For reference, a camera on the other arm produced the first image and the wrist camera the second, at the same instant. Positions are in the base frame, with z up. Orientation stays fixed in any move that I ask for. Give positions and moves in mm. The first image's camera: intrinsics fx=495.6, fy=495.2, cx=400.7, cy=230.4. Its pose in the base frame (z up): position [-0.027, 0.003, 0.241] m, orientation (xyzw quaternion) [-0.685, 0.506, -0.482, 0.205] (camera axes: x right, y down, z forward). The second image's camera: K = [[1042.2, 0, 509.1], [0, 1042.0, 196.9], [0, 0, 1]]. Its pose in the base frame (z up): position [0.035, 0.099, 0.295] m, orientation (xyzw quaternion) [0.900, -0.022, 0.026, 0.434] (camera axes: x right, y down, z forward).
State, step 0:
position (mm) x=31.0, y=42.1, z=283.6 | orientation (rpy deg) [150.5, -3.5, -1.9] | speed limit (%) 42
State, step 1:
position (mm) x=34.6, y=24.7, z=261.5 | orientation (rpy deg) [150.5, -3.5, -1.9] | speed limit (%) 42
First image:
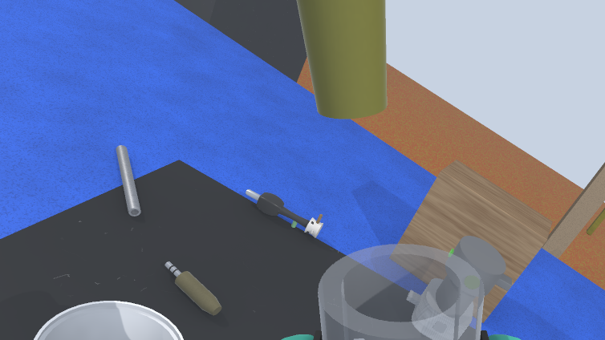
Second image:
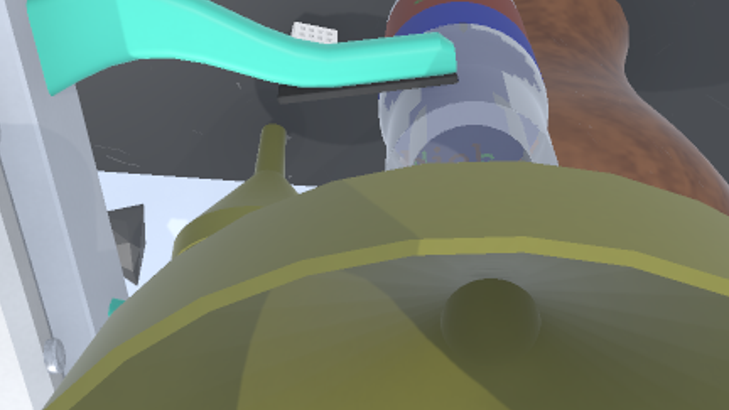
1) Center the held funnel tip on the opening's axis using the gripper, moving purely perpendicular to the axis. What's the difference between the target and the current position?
x=-1.2, y=-5.6, z=2.9
